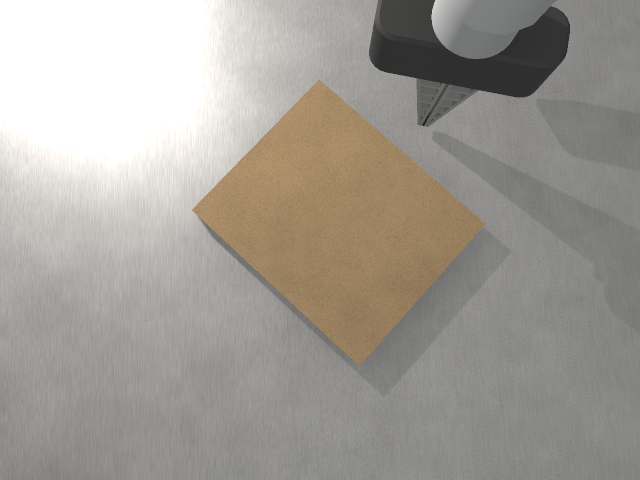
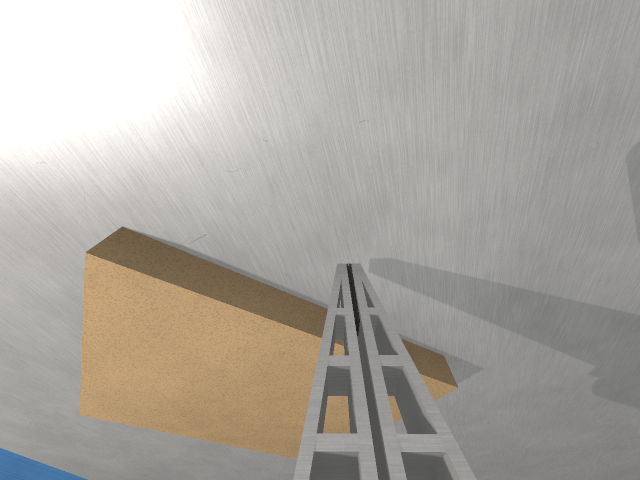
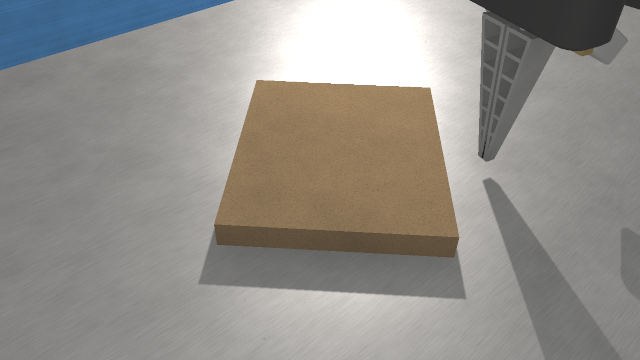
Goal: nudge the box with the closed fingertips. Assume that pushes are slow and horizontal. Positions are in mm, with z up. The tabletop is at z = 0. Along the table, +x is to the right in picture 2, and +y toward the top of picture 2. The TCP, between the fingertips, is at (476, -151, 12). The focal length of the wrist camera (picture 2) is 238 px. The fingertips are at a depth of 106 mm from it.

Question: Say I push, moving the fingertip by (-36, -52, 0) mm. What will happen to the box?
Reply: It slides along with almost no turn.

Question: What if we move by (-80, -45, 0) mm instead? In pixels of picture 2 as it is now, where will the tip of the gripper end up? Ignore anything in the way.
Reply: (197, 332)

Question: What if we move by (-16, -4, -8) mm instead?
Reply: (312, 265)

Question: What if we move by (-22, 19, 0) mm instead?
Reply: (296, 234)
